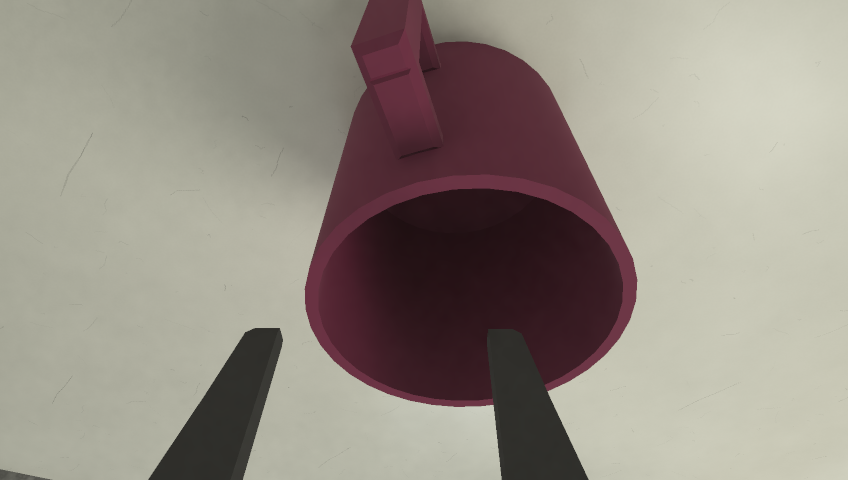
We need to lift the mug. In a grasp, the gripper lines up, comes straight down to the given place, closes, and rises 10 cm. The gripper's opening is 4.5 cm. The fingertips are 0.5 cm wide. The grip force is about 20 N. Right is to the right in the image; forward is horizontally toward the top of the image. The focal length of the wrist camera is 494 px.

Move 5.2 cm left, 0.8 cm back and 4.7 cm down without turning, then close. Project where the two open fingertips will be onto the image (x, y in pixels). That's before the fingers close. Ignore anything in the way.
(152, 229) and (299, 229)

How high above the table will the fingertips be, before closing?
6.5 cm

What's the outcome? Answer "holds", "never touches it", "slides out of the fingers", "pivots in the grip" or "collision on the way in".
collision on the way in
